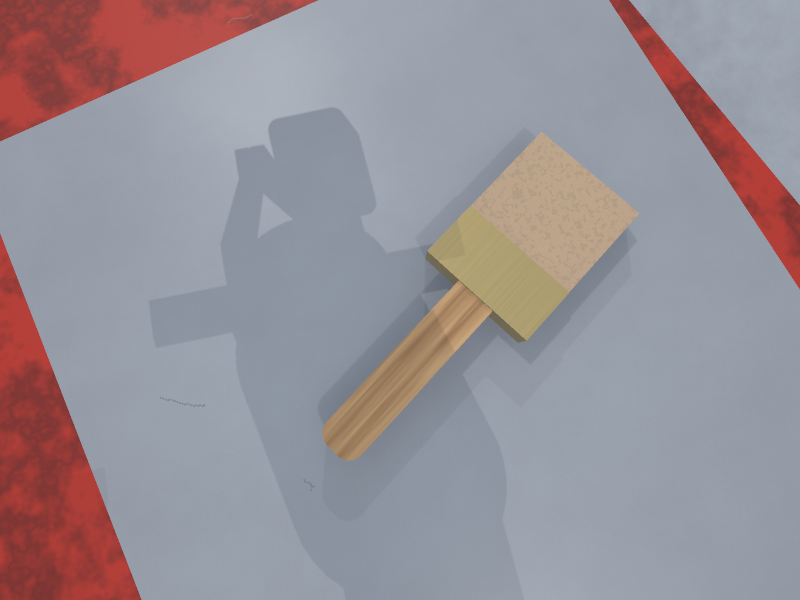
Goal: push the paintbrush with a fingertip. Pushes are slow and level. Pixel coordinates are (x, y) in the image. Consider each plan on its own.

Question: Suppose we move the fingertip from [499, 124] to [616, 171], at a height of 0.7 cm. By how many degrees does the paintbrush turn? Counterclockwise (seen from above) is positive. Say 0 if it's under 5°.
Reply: -23

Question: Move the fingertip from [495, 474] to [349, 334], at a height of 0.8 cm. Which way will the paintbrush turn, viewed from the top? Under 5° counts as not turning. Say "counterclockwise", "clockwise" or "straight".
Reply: clockwise

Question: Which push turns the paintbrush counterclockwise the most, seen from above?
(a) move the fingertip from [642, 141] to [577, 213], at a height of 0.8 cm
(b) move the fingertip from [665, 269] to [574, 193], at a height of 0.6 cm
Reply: (b)

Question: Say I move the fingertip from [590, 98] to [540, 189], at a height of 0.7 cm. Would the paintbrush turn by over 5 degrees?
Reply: No.

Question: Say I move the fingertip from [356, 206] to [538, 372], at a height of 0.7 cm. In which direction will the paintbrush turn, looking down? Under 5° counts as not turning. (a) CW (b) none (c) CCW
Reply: c

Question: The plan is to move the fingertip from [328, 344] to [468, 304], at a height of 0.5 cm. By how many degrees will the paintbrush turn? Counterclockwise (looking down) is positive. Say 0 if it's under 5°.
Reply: 14
